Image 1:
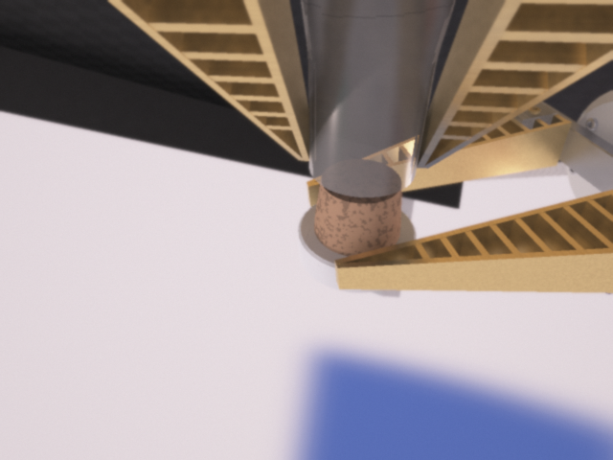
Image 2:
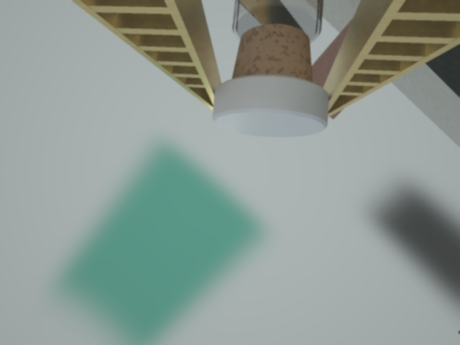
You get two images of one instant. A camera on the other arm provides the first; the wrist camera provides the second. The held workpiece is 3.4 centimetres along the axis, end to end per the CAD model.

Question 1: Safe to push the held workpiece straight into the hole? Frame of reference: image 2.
Yes. It's lined up and straight, so push it straight in.
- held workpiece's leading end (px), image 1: (361, 179)
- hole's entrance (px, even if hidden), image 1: (362, 166)
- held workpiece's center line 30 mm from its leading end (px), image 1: (355, 243)
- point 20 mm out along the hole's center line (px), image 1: (357, 213)
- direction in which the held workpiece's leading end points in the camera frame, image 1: [-0.01, -0.76, -0.65]
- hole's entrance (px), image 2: (275, 30)
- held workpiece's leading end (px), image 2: (274, 42)
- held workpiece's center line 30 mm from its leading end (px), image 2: (268, 116)
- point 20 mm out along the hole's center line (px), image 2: (271, 79)
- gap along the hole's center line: 5.0 mm
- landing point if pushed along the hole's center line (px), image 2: (275, 30)
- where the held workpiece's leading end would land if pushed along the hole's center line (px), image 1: (362, 167)
